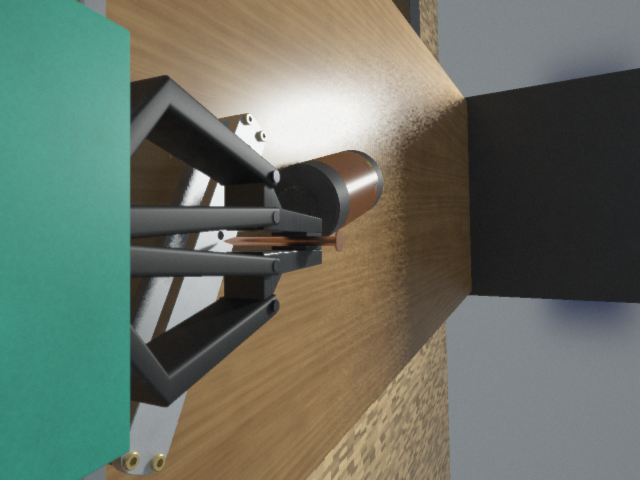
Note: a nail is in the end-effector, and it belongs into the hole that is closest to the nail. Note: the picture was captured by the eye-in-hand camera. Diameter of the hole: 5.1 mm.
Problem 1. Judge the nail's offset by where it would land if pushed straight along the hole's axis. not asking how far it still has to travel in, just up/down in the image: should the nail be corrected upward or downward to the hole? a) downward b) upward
b

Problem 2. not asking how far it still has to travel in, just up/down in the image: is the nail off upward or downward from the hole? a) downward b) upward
a

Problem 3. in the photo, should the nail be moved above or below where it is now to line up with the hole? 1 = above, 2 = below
1

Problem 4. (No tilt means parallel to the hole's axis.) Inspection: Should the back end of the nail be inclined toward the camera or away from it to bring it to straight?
The back end should be inclined 5° toward the camera.
